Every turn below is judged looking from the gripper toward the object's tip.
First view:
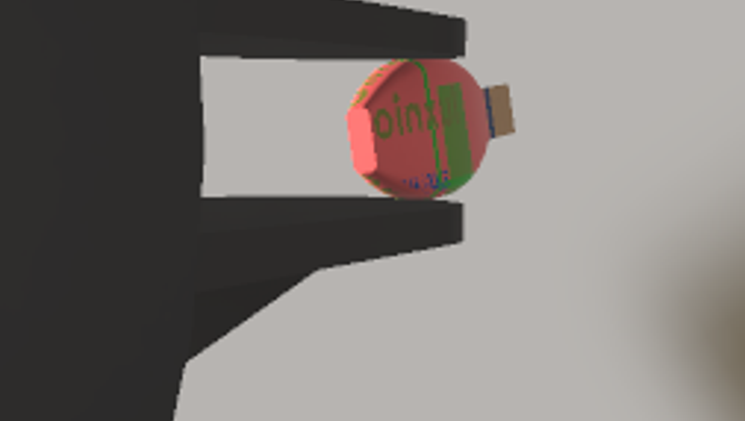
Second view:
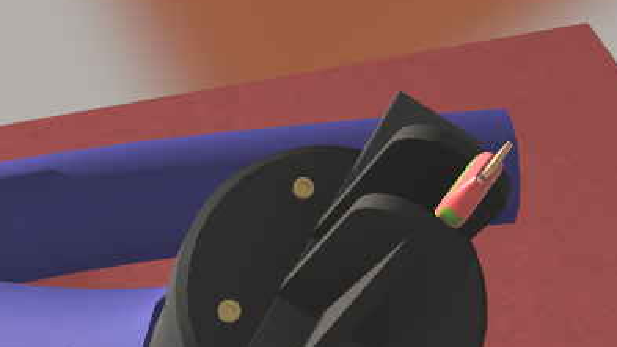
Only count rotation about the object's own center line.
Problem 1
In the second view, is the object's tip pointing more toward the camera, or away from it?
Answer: toward

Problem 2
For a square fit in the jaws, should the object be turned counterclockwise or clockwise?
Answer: clockwise

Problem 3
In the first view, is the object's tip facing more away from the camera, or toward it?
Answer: away
